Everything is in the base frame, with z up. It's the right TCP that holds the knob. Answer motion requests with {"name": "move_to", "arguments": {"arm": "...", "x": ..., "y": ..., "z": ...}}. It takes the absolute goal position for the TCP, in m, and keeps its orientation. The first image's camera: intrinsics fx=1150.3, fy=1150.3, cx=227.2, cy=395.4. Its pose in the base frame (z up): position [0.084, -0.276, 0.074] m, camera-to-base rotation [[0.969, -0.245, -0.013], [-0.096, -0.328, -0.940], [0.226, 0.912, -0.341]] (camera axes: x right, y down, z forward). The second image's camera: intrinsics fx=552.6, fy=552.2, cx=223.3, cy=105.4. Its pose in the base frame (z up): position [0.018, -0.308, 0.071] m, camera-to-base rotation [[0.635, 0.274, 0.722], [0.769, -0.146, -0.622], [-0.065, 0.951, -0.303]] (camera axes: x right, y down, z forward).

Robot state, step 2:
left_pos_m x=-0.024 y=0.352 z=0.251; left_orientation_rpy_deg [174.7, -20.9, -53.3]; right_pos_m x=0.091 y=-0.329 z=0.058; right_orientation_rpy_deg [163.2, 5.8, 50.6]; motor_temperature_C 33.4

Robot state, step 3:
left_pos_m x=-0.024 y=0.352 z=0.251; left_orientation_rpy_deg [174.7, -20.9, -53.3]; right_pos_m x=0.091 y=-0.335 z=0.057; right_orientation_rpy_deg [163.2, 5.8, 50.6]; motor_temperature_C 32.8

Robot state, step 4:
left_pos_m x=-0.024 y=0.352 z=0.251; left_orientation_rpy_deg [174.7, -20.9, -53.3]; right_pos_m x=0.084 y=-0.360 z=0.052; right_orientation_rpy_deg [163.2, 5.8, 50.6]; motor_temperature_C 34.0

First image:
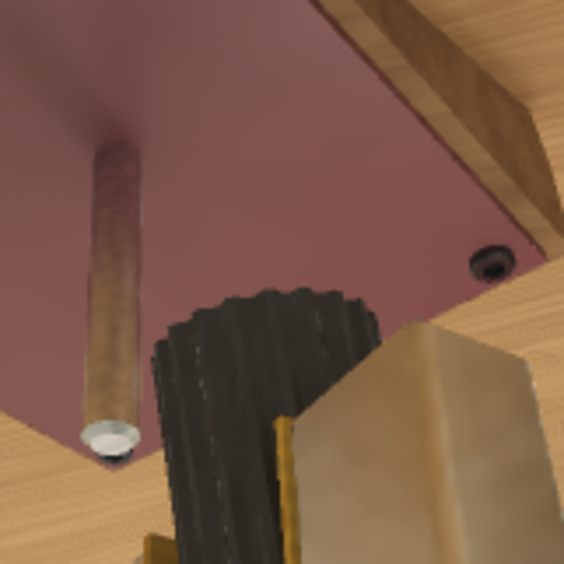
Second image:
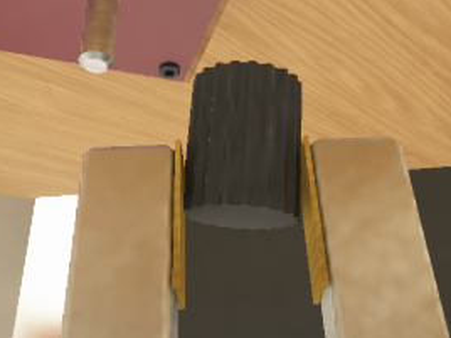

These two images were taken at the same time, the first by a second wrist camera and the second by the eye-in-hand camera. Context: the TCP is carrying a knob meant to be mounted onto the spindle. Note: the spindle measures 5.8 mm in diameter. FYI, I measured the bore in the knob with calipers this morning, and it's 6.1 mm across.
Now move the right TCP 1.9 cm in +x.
{"name": "move_to", "arguments": {"arm": "right", "x": 0.103, "y": -0.360, "z": 0.052}}
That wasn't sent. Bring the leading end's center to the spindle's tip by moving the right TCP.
{"name": "move_to", "arguments": {"arm": "right", "x": 0.068, "y": -0.381, "z": 0.050}}
